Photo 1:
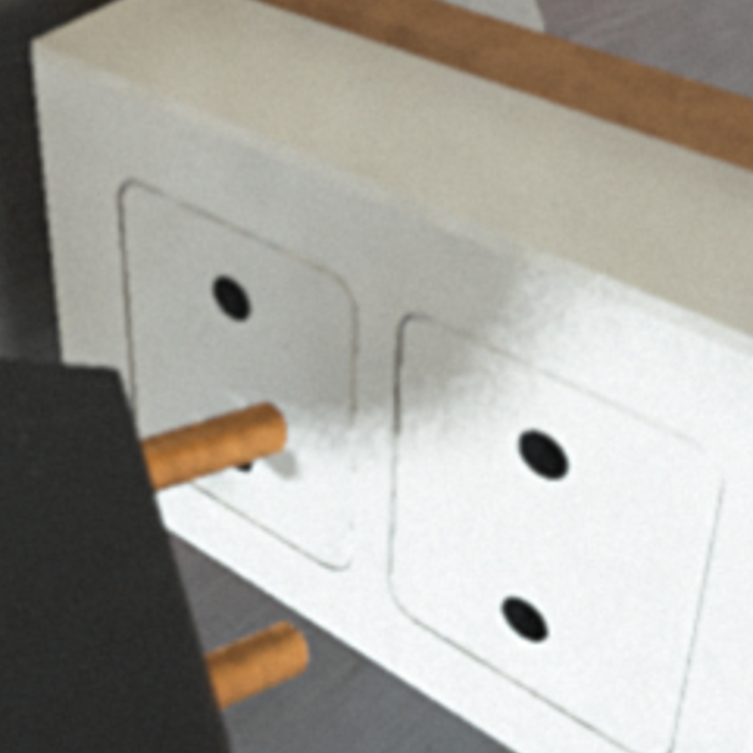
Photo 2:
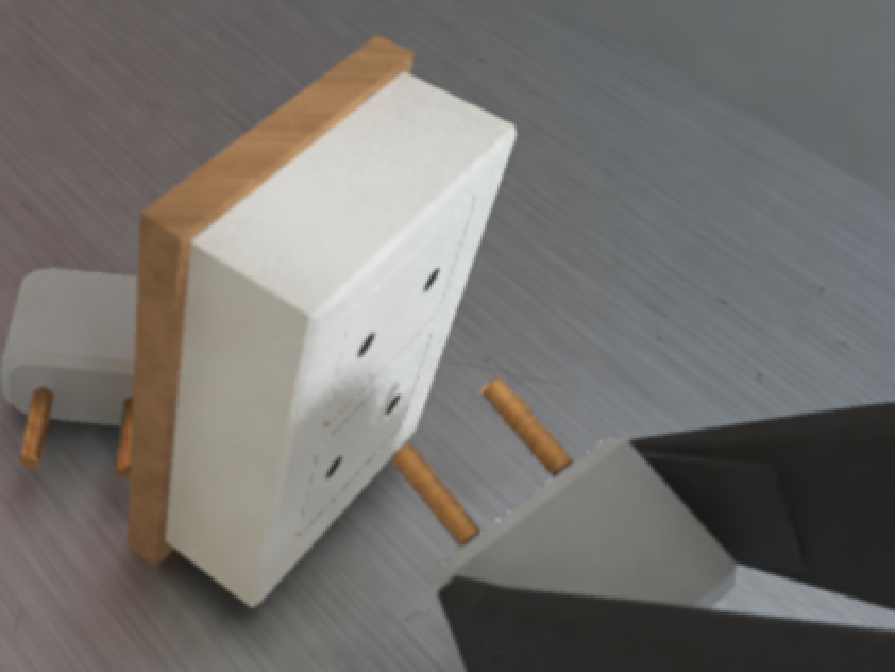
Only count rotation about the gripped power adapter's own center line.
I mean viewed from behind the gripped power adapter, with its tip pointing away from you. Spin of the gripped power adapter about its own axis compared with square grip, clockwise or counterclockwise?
counterclockwise
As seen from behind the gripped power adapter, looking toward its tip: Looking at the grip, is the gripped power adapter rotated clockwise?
no
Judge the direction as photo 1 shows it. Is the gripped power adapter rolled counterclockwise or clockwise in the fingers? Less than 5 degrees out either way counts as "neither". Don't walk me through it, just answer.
counterclockwise
